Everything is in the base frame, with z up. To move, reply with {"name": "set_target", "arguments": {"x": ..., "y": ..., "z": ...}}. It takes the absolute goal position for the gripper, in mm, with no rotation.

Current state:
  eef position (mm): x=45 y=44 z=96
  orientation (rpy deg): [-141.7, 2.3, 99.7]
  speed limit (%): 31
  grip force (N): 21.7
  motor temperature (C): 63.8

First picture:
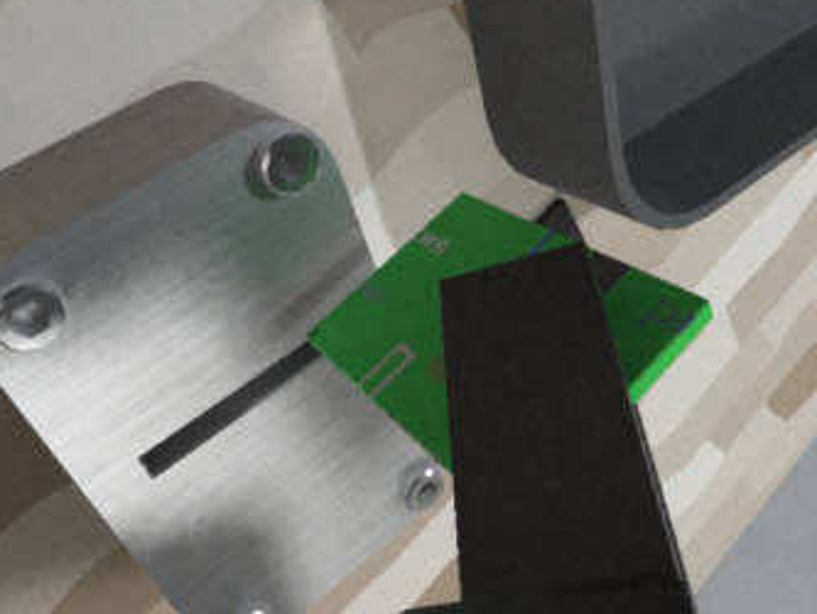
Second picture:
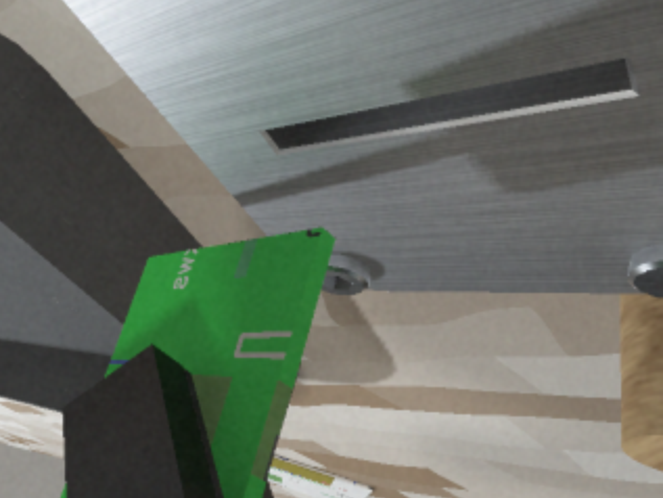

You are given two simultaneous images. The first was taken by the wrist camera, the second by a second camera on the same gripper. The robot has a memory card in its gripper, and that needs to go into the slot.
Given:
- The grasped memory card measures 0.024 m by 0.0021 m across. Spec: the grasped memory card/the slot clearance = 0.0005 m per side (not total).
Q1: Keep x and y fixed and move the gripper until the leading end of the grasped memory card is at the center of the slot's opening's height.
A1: {"name": "set_target", "arguments": {"x": 45, "y": 44, "z": 90}}
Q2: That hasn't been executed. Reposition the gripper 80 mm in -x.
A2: {"name": "set_target", "arguments": {"x": -35, "y": 44, "z": 96}}
